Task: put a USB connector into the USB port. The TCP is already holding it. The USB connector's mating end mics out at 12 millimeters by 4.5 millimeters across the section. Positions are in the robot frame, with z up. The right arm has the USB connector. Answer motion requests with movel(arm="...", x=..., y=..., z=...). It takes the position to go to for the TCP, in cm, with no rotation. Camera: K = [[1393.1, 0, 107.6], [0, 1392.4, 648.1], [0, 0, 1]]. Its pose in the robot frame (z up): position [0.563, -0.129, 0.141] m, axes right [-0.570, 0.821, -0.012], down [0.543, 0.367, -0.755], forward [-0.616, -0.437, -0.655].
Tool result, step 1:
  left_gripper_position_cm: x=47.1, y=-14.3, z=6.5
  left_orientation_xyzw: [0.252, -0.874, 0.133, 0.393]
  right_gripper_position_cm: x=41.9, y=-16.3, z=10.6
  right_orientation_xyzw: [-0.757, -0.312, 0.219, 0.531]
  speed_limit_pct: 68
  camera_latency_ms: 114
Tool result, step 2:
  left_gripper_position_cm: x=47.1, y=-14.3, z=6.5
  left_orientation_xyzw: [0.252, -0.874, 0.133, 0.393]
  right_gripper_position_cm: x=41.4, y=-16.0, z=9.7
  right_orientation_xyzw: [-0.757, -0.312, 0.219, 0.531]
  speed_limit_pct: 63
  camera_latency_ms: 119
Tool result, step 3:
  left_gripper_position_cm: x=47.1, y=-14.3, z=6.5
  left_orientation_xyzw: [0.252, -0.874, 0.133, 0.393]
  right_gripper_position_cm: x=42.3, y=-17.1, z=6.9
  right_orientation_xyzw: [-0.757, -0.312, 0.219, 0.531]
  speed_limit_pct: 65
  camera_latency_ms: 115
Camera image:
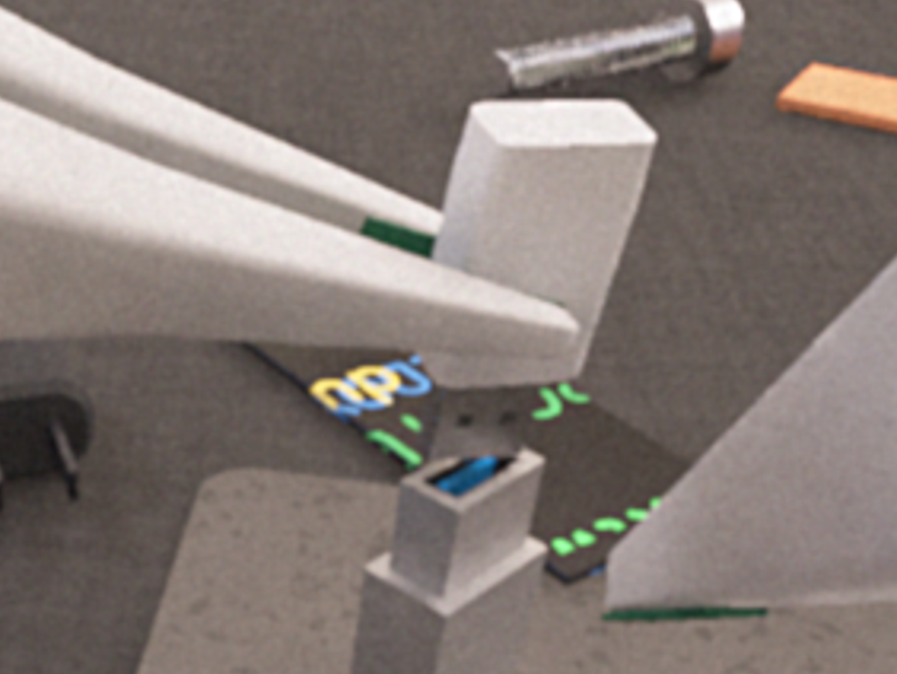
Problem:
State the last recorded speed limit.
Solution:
65%

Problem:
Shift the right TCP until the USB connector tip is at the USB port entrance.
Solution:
movel(arm="right", x=42.4, y=-16.9, z=6.7)

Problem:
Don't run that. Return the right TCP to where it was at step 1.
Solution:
movel(arm="right", x=41.9, y=-16.3, z=10.6)
